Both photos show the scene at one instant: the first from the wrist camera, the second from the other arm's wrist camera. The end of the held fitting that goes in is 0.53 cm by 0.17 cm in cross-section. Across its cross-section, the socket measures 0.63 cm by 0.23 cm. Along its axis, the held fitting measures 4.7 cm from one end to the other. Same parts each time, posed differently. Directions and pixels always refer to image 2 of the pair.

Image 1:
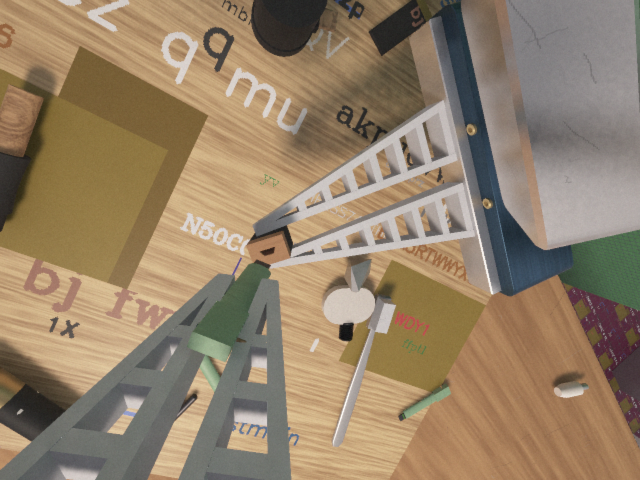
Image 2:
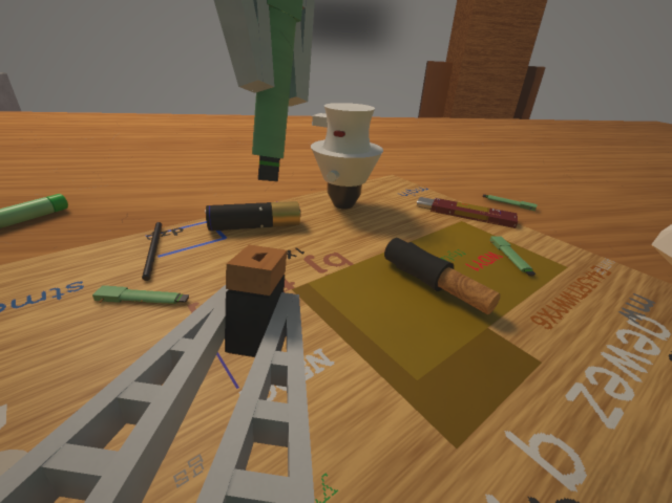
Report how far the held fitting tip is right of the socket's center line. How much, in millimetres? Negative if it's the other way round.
0.7

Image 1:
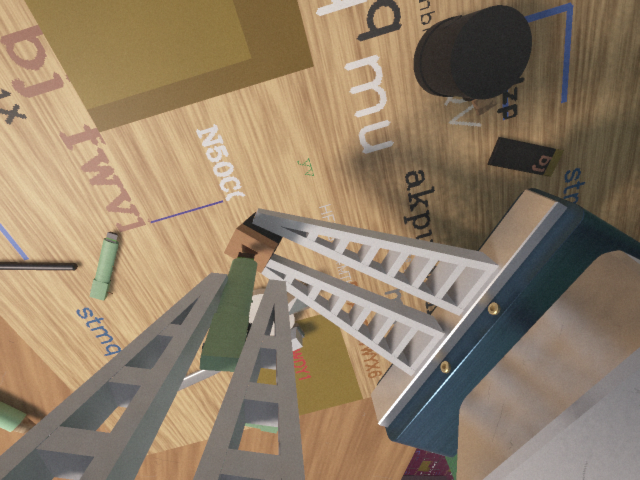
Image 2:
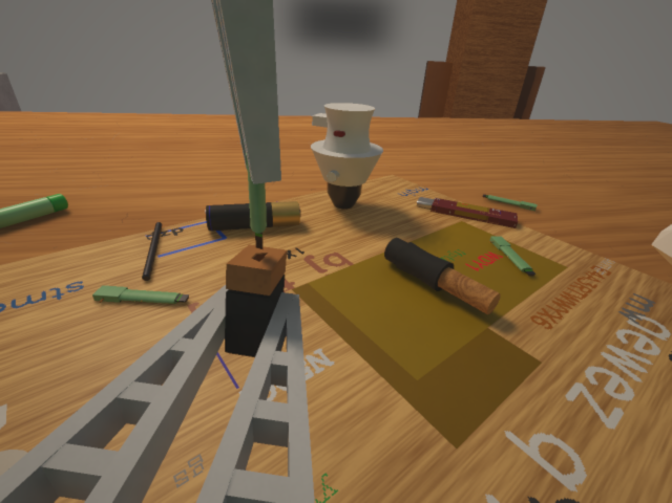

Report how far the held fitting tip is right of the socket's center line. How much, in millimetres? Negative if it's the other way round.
0.0

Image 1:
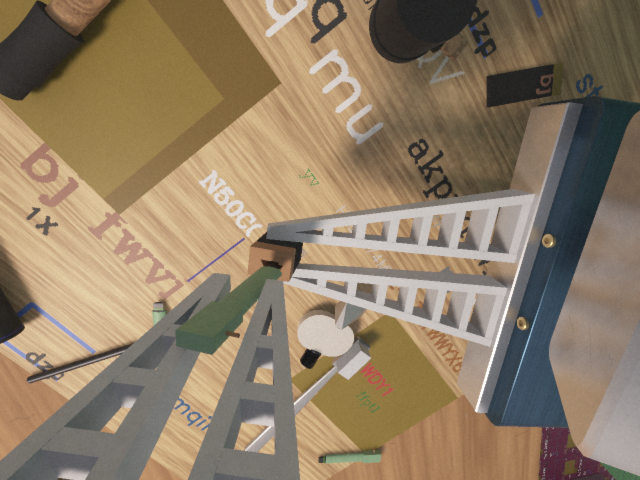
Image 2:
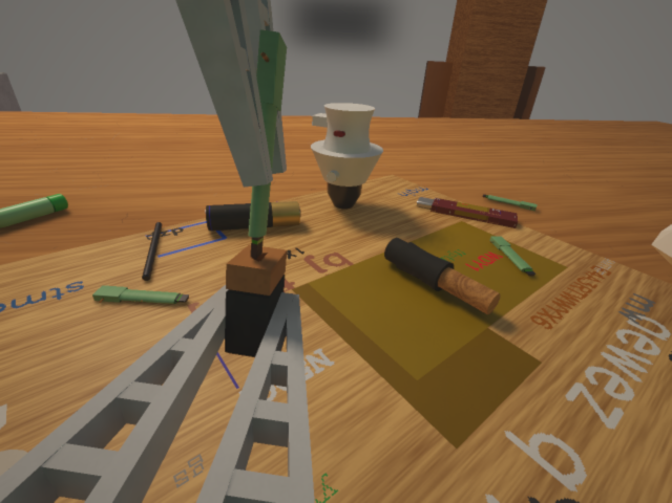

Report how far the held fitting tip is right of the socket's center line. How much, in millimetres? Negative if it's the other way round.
-0.8

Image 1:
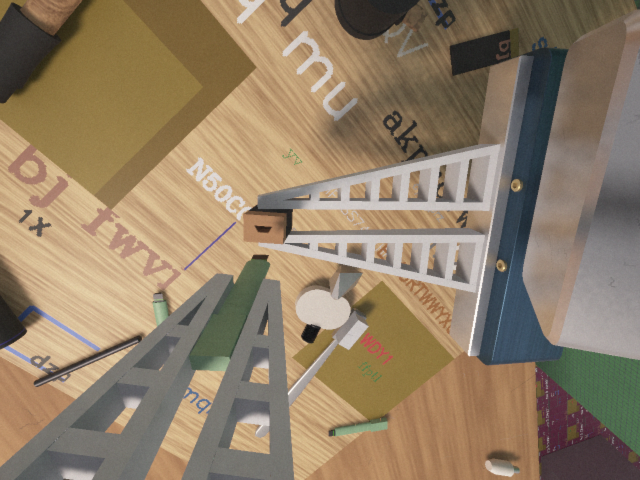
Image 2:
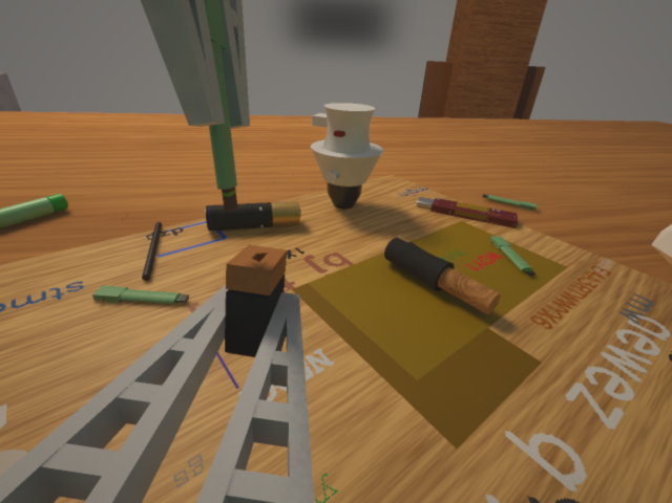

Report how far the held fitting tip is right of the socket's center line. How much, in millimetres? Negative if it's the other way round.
-6.8
